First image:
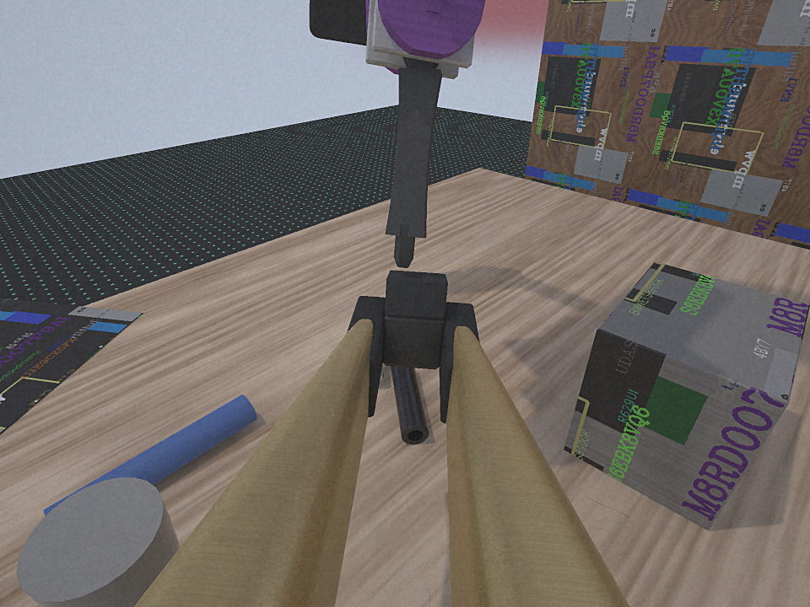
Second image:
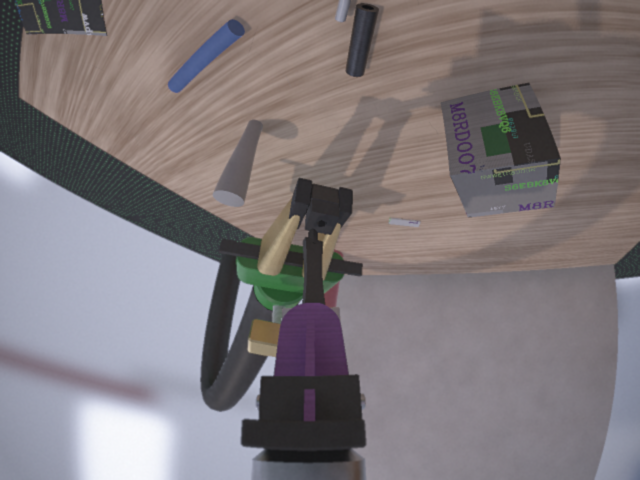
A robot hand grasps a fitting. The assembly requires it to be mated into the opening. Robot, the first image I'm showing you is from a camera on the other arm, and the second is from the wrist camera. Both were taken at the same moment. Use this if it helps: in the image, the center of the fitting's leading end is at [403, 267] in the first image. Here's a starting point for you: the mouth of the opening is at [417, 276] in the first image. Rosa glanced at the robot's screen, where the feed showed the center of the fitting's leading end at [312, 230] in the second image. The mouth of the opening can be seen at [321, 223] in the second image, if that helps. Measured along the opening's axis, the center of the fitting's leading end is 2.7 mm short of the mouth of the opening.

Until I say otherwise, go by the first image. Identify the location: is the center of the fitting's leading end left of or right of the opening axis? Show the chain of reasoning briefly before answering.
Tip at [403, 267], opening at [417, 276]
Gap along the axis ≈ 2.7 mm
Pushed straight in, it lands at [402, 277]
Its miss has a component of 14.9 px left
Scale that way ≈ 3.72 px/mm
Offset = 14.9 / 3.72 = 4.0 mm
=> Left
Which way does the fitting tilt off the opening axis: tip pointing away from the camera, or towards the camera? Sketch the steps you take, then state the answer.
If it were straight, the fitting would be seen about 81° from end-on
It's seen about 85° from end-on
Its tail end leans 85 - 81 = 4° away from the camera, so its tip points towards the camera
=> Towards
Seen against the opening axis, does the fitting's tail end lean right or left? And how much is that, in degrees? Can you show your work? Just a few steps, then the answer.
Tip at [403, 267]
50 mm back along its center line: [421, 64]
If it were straight, that would be at [416, 59]
The difference has a component of 5.0 px right
At about 4.14 px/mm, that's 5.0 / 4.14 = 1.2 mm
Its tail end leans asin(1.2 / 50) = 1° that way, so its tip points left
=> Right, 1°
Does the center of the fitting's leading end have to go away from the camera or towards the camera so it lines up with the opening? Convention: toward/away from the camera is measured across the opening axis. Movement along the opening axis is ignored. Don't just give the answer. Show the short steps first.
The first image: tip at [403, 267], opening at [417, 276]
The second image: tip at [312, 230], opening at [321, 223]
Let g be the gap along the axis, d the offset away from the first image's camera, and s the offset to the right in the first image
s ≈ -4.0 mm
In the first image it looks 2.1 mm out along the axis: 0.99 g + 0.17 d = 2.1
In the second image it looks 3.5 mm out along the axis: 0.74 g - 0.65 d + 0.16 s = 3.5
Solving: g = 2.7 mm, d = -3.3 mm
=> Away
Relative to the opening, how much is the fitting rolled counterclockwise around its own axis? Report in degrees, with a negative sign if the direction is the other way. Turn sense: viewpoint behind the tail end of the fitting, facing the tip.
-9
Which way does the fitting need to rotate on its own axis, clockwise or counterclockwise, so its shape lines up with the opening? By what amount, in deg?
Counterclockwise, 9°
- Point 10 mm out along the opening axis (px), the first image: [420, 239]
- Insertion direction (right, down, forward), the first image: [-0.06, 0.97, 0.23]
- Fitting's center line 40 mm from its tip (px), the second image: [313, 294]
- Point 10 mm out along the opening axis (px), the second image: [321, 238]
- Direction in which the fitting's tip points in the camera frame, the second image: [-0.02, -0.75, 0.66]
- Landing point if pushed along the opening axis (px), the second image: [313, 226]
